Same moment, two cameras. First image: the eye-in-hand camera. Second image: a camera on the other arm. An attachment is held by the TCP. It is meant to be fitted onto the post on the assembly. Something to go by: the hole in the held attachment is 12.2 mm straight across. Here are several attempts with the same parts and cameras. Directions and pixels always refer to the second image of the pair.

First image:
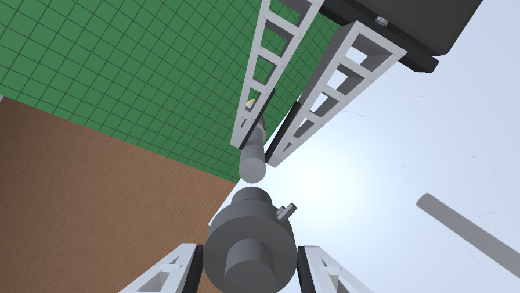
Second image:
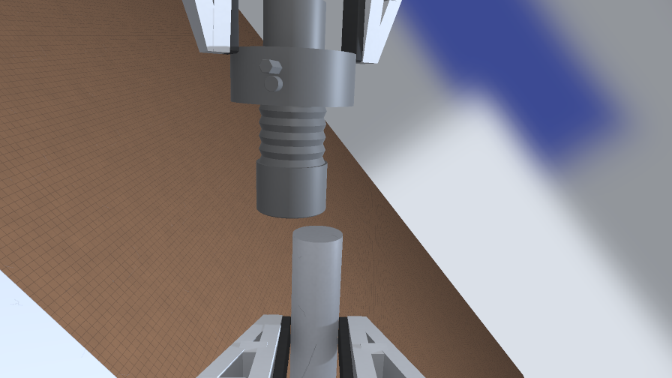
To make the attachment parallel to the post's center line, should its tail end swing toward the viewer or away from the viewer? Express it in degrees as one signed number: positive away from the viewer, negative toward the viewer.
0
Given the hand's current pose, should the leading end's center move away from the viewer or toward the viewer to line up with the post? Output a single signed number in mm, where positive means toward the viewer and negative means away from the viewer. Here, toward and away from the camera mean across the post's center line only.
13.3

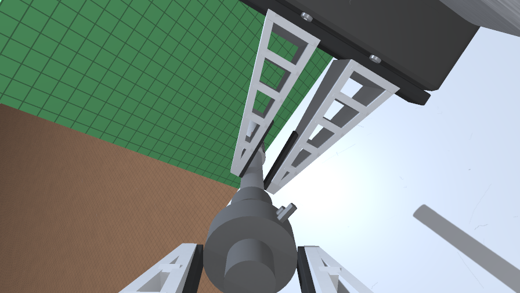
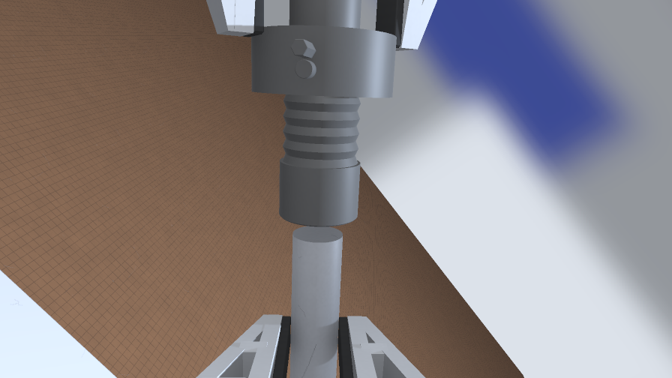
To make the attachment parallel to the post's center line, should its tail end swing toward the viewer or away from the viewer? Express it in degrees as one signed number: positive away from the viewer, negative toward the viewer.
0
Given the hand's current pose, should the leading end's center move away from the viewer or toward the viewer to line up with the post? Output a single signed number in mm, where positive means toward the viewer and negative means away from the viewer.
0.0

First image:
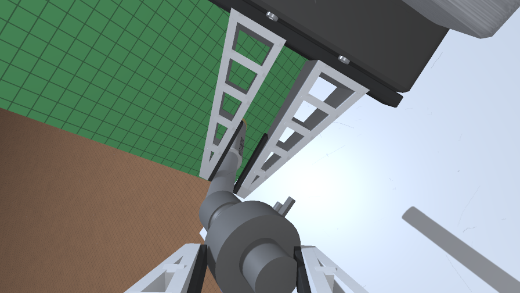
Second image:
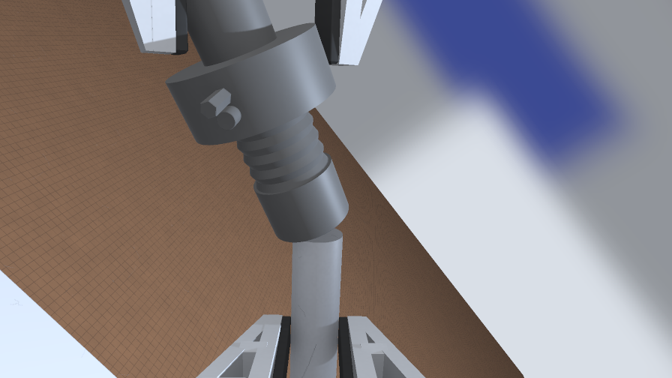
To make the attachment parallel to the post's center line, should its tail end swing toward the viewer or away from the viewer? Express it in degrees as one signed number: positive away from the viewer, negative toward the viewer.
13
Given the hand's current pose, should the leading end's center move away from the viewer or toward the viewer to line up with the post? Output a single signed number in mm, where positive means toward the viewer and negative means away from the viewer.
-0.6

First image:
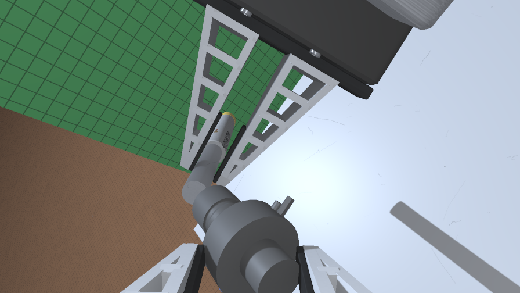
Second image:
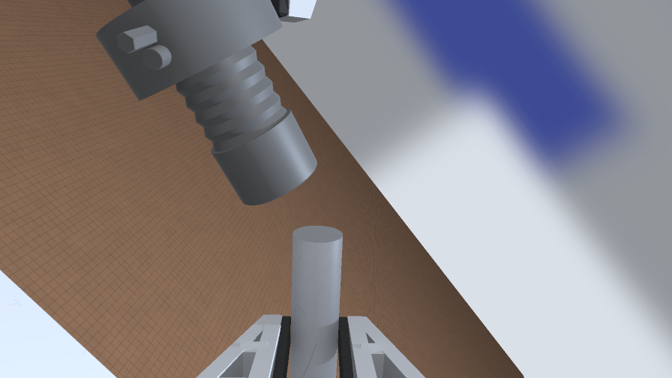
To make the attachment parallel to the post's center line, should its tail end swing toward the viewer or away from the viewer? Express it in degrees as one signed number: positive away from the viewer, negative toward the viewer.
10
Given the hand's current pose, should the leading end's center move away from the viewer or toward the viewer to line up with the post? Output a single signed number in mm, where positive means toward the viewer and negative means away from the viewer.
-4.6

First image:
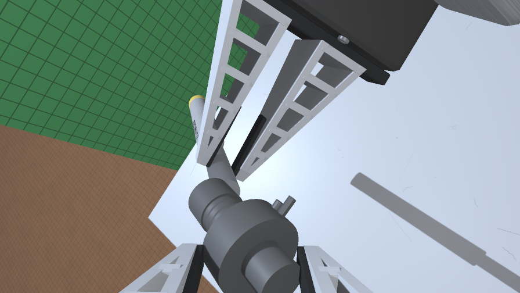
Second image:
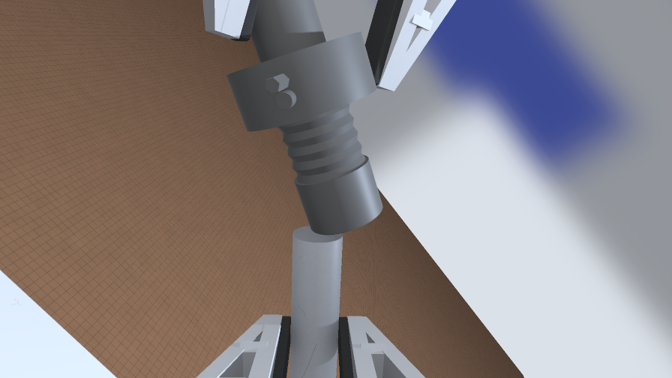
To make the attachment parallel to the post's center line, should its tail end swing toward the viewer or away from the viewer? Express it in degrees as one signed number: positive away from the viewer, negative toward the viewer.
5
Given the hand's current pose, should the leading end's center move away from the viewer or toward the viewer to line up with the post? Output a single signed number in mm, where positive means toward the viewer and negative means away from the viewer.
3.6
